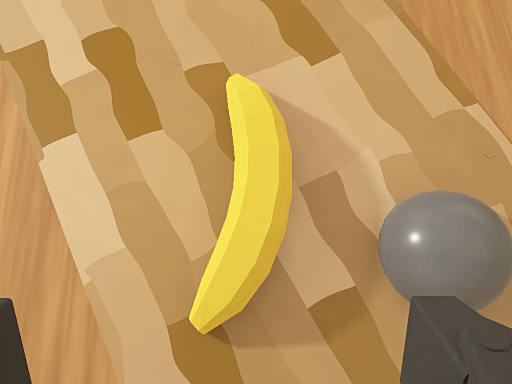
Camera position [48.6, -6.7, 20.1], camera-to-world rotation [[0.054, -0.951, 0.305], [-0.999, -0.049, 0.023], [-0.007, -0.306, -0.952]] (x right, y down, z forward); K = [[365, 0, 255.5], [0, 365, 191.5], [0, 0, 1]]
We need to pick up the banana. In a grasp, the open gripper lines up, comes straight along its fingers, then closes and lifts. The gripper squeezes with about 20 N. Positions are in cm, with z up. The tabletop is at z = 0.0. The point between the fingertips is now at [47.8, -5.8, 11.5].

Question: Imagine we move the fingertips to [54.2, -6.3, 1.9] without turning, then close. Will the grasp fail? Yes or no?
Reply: No

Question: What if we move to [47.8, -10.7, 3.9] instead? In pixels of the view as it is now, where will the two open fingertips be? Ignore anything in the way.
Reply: [252, 334] and [455, 333]

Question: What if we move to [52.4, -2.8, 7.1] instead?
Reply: [48, 196] and [272, 194]
